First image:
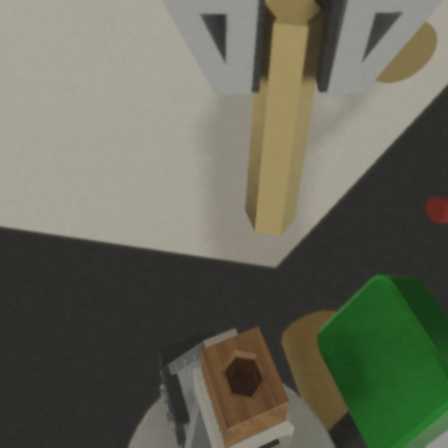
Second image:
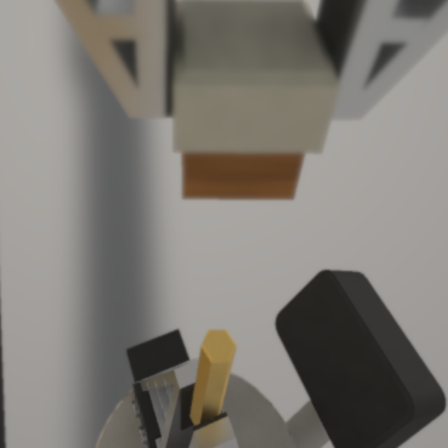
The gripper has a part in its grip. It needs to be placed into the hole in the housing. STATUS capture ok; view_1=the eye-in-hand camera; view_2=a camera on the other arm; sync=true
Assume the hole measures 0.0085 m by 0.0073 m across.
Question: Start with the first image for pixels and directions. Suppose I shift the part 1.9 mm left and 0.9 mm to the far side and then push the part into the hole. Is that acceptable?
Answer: No. Swing the part's back end 2° to the near side, pivoting on its leading end. Then make that move, and push it straight in.
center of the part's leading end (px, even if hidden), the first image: [269, 216]
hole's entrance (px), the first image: [243, 374]
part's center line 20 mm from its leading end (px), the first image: [279, 124]
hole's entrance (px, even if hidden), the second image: [233, 159]
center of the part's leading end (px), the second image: [219, 344]
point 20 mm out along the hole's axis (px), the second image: [223, 235]
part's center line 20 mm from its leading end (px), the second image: [211, 384]
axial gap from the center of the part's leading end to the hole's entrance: 59.1 mm
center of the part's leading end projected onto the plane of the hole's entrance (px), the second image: [245, 165]
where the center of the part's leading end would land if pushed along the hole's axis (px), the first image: [251, 380]
